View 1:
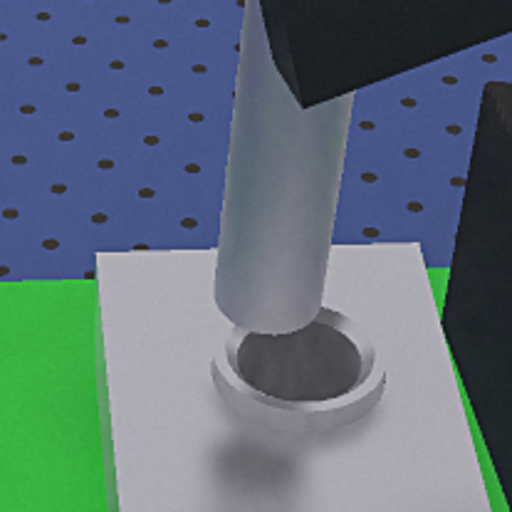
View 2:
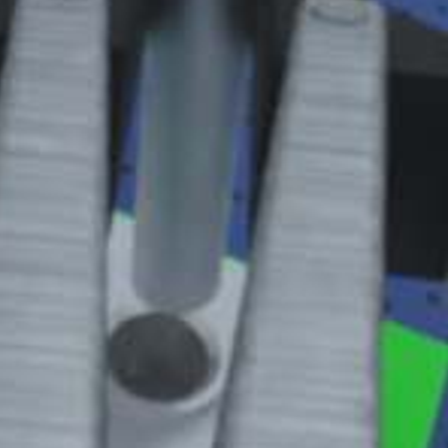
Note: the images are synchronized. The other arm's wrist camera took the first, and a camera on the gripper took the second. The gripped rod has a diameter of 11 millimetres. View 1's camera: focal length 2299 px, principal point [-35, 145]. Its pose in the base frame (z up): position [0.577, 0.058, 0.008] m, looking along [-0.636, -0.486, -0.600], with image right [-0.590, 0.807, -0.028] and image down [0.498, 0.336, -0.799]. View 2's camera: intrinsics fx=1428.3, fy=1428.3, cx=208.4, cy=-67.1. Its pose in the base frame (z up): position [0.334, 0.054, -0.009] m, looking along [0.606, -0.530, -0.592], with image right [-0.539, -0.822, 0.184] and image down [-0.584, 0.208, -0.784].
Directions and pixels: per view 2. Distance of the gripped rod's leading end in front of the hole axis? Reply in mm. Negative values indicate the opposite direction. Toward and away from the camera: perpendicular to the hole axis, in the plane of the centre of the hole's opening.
-4
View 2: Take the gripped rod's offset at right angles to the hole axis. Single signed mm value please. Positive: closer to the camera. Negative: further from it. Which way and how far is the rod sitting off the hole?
-4
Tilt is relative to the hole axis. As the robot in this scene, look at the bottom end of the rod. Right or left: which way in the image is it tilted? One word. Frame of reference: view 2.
right
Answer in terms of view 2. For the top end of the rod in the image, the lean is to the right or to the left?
left
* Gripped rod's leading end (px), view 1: [267, 294]
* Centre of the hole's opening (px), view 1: [299, 351]
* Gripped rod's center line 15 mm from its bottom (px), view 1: [281, 188]
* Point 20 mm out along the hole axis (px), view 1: [311, 201]
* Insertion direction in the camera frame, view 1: [0.03, 0.80, 0.60]
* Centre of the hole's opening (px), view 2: [159, 349]
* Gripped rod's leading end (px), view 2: [175, 277]
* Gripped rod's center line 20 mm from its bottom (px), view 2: [187, 162]
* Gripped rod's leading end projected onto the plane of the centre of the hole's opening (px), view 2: [163, 322]
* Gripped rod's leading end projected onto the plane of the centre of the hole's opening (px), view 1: [263, 359]
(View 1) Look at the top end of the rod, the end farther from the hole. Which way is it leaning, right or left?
Right
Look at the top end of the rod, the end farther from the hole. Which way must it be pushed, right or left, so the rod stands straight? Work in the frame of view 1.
Left
